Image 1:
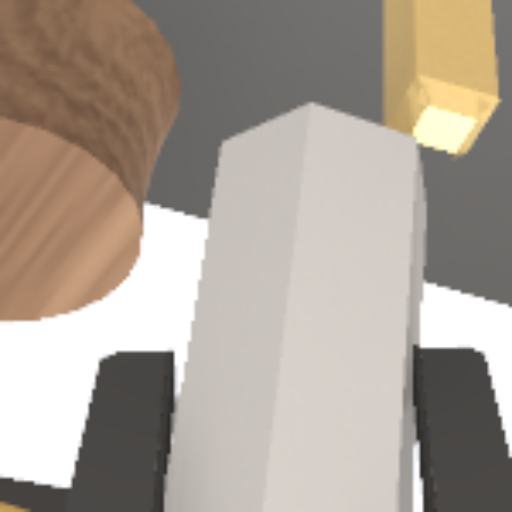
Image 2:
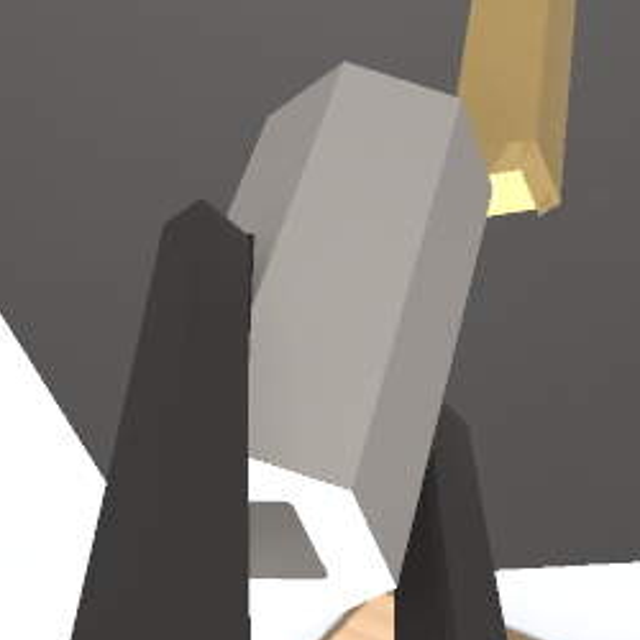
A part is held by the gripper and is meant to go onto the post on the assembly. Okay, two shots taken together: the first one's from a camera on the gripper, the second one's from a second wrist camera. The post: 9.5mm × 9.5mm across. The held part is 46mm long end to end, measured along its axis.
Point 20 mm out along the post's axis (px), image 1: (448, 283)
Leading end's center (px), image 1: (326, 173)
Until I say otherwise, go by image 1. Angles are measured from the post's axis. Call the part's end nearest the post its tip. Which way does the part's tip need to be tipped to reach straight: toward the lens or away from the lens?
Away from the lens, by 3°.
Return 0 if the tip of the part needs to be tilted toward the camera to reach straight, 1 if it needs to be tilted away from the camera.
1
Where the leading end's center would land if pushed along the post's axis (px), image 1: (326, 166)
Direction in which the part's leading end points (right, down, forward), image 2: [0.21, -0.59, 0.78]
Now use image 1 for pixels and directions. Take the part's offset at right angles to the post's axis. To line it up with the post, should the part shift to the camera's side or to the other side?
the camera's side
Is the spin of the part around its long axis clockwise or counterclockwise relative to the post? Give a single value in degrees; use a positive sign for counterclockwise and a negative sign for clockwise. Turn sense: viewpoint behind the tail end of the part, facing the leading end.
-3
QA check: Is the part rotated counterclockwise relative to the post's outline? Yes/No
No
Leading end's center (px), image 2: (381, 150)
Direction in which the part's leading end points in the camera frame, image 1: [0.07, -0.73, 0.68]
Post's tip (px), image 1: (442, 129)
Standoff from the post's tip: 0.0010 m
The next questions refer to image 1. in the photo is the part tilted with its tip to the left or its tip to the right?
right
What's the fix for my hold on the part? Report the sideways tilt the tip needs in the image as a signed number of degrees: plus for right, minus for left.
-4°
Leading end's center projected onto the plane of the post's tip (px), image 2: (382, 143)
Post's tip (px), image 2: (502, 193)
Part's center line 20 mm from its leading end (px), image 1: (309, 334)
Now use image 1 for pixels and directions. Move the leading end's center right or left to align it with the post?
Right
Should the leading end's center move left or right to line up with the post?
Right
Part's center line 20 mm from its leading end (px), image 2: (332, 299)
